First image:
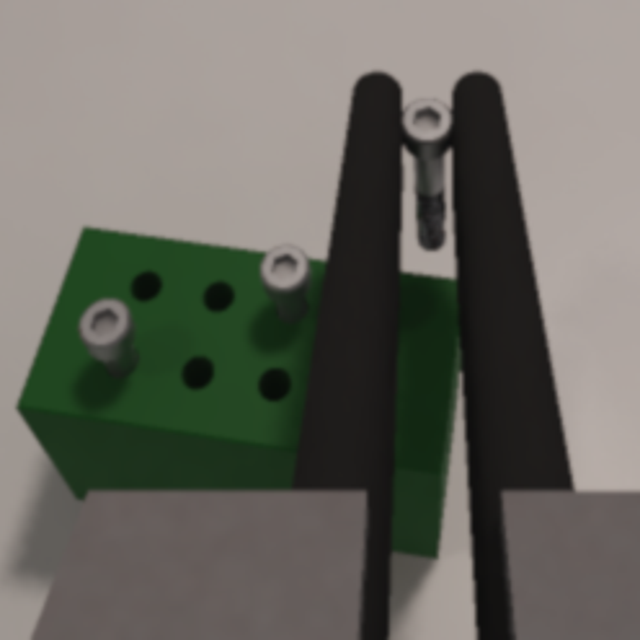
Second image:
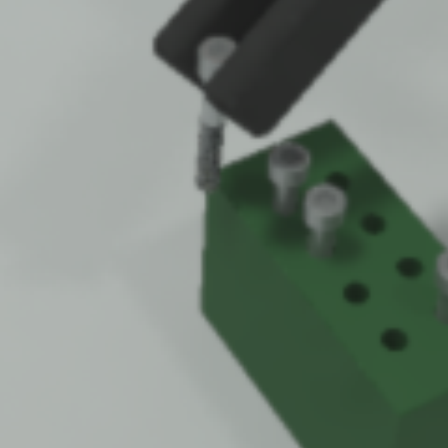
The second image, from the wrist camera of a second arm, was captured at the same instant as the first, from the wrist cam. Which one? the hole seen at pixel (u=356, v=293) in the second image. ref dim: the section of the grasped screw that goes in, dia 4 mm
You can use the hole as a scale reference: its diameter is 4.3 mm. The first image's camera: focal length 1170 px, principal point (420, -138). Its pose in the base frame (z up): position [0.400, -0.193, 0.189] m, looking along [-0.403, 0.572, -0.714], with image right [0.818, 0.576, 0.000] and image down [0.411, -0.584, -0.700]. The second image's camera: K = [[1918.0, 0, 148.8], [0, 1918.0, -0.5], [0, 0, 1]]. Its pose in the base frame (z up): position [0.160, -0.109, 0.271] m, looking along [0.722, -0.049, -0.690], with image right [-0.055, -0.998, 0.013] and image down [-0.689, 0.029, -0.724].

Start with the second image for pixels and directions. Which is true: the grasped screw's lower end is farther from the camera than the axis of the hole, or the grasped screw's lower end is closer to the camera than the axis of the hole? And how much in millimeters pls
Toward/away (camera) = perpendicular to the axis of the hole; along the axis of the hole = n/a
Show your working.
The second image: bottom at (206, 183), hole at (356, 293)
The first image: bottom at (431, 238), hole at (218, 296)
Let g be the gap along the axis, d the offset away from the second image's camera, and s the offset to the right in the second image
s ≈ -24.7 mm
In the second image it looks 13.2 mm out along the axis: 0.62 g + 0.78 d + 0.05 s = 13.2
In the first image it looks -2.5 mm out along the axis: 0.43 g - 0.83 d - 0.35 s = -2.5
Solving: g = 3.9 mm, d = 15.4 mm
Answer: farther, 15.4 mm
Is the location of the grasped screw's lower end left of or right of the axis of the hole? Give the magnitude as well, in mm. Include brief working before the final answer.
Bottom at (206, 183), hole at (356, 293)
Gap along the axis ≈ 3.8 mm
Pushed straight in, it lands at (205, 199)
Its miss has a component of 158.5 px left
Scale that way ≈ 6.42 px/mm
Offset = 158.5 / 6.42 = 24.7 mm
Answer: left, 24.7 mm
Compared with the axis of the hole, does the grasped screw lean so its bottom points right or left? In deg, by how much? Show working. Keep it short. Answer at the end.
Bottom at (206, 183)
30 mm back along its center line: (219, 51)
If it were straight, that would be at (213, 50)
The difference has a component of 5.9 px right
At about 6.78 px/mm, that's 5.9 / 6.78 = 0.9 mm
Its upper end leans asin(0.9 / 30) = 2° that way, so its bottom points left
Answer: left, 2°
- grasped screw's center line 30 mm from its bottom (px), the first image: (427, 120)
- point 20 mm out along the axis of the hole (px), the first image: (198, 224)
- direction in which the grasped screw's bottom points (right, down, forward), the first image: [0.02, 0.69, 0.73]
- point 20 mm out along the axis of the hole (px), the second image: (368, 208)
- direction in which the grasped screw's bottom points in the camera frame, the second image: [-0.04, 0.72, 0.70]
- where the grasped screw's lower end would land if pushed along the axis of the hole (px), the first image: (431, 251)
